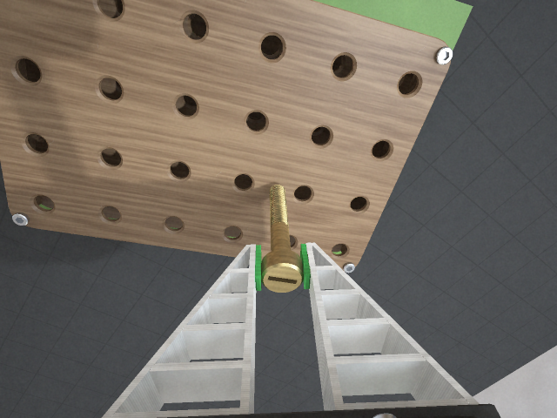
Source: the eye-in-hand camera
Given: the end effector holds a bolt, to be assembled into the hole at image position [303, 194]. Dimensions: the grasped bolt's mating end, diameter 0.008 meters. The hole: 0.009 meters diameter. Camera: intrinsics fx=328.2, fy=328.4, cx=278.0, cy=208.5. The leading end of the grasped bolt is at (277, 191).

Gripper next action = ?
Tilt the bolt's back end 3° to the right and 5° nearer to the camera, pivoting on its leading end. Move the bolt 12.3 mm to the right and 6.9 mm further from the camera. Then push it straight in.

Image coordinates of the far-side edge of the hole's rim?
(304, 202)

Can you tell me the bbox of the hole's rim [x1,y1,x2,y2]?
[294, 186, 311, 202]

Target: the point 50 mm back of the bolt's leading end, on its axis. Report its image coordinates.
(281, 264)

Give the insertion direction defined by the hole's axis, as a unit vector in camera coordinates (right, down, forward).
[-0.07, -0.51, 0.86]

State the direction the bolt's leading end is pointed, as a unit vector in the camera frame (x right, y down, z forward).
[-0.04, -0.59, 0.81]

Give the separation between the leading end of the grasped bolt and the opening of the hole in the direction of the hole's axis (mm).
2.8 mm

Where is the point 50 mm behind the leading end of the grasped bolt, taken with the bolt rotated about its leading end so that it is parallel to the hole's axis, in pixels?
(287, 254)

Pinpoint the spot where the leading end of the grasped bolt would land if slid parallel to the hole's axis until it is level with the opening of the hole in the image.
(276, 188)

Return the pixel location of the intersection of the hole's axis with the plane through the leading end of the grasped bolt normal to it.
(303, 197)
